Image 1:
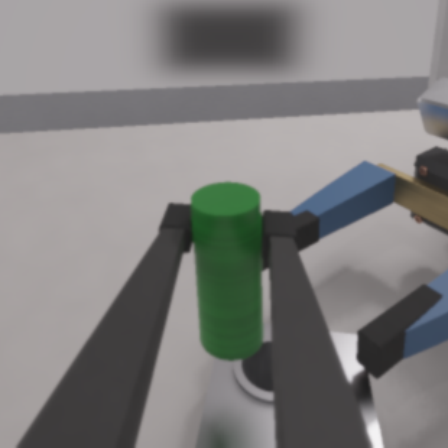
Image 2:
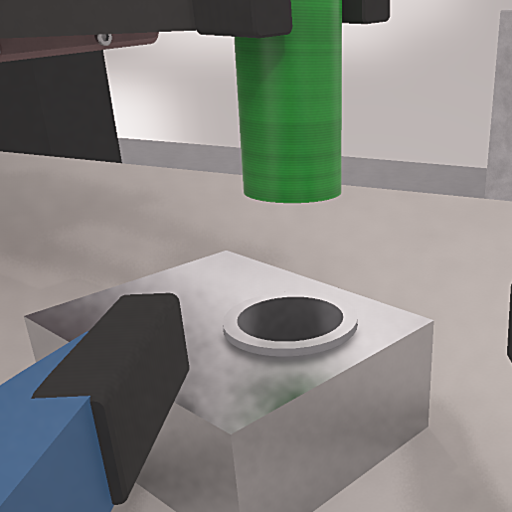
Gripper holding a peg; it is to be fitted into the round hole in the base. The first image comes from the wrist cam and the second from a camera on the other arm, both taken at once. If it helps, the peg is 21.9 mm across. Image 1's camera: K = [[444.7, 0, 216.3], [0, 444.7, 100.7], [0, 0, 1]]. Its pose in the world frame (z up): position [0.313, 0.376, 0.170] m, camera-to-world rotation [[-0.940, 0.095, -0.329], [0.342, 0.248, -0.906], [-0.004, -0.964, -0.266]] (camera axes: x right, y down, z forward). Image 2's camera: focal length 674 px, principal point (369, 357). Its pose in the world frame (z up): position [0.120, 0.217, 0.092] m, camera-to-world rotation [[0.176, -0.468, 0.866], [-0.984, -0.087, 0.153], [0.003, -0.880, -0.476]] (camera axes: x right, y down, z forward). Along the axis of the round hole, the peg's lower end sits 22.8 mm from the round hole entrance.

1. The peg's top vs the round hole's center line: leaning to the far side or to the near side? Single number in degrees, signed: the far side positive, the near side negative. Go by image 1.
0
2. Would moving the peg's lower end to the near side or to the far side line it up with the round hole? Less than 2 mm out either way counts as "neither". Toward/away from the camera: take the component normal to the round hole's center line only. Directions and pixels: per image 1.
Far side
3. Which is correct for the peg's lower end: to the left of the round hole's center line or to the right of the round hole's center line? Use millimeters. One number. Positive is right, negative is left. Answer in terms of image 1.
-14.6
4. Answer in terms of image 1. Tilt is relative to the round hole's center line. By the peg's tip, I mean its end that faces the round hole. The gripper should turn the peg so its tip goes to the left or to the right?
So the tip goes to the left.
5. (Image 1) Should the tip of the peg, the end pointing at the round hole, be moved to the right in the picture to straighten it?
No
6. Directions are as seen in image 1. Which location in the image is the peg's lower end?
(231, 334)
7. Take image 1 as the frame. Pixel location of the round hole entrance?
(272, 365)
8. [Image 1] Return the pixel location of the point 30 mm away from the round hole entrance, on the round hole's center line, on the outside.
(274, 297)
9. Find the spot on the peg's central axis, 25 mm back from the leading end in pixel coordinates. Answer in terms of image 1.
(228, 271)
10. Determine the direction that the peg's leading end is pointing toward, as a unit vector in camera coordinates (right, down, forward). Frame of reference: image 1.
[0.04, 0.96, 0.27]
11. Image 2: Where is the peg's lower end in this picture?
(292, 191)
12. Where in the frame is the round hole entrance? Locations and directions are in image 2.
(290, 317)
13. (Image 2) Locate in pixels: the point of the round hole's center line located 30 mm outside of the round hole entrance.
(282, 178)
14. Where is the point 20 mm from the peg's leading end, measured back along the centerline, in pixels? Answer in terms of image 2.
(290, 96)
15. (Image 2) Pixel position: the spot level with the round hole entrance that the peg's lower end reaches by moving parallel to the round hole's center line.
(297, 285)
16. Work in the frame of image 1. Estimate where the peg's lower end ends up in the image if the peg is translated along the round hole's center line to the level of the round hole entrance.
(231, 387)
